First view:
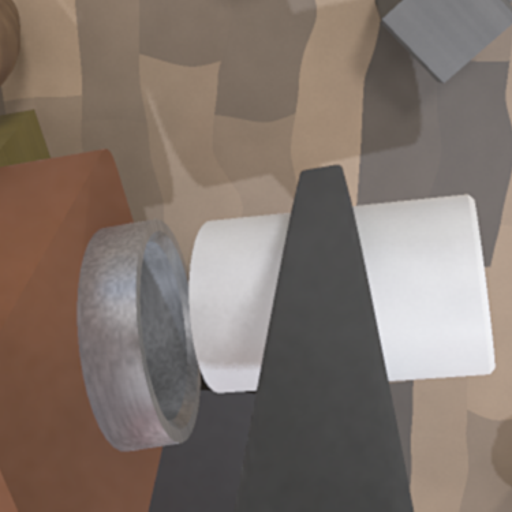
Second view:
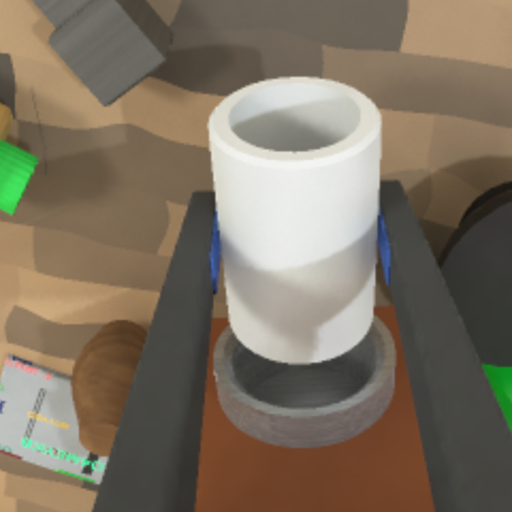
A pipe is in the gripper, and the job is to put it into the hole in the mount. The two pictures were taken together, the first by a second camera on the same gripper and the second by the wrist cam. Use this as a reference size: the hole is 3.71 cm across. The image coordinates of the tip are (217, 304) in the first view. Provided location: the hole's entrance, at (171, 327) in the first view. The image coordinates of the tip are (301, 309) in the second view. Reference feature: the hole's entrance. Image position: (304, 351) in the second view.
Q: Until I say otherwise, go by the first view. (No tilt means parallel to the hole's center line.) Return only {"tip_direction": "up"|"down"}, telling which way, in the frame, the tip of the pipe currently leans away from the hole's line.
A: {"tip_direction": "up"}
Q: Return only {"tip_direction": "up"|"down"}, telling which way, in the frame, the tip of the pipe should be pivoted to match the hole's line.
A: {"tip_direction": "down"}
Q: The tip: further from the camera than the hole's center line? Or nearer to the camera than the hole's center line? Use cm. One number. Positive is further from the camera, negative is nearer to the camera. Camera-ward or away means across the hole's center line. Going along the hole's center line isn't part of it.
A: 0.5
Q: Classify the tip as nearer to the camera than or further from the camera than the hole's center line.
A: Further
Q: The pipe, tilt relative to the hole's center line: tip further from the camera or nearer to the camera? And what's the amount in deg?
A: 5° further
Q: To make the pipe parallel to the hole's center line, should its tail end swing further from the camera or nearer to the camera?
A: Further
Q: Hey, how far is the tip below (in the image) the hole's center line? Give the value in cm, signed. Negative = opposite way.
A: -0.3
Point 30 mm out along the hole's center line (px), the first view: (310, 304)
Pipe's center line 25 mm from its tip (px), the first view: (329, 294)
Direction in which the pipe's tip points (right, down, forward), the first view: [-0.98, 0.12, 0.15]
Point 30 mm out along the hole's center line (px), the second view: (298, 256)
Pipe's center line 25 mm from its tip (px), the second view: (298, 234)
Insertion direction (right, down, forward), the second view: [0.06, 0.93, 0.35]
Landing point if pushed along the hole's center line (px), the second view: (302, 337)
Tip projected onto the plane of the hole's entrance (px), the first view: (175, 311)
